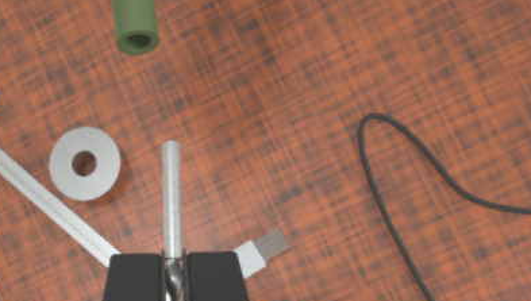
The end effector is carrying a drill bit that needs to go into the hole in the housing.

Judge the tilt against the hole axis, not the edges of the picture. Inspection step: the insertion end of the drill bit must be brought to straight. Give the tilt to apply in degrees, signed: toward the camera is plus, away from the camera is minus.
3°
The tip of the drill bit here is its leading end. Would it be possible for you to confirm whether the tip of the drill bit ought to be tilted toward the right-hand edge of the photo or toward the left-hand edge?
It ought to be tilted toward the left-hand edge.
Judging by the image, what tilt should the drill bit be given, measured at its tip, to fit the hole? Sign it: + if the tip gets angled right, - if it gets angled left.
-5°
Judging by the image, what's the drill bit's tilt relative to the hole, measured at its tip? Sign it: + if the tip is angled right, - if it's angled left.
5°
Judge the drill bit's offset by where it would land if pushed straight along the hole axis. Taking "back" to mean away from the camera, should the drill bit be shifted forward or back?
forward
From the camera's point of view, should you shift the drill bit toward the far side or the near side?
The near side
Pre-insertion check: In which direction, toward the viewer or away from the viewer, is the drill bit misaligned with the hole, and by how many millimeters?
Away from the viewer, 8.9 mm
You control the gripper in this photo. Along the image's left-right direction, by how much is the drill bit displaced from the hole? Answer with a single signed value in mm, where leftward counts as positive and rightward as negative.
-5.2 mm
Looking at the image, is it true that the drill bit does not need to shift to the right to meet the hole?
Yes
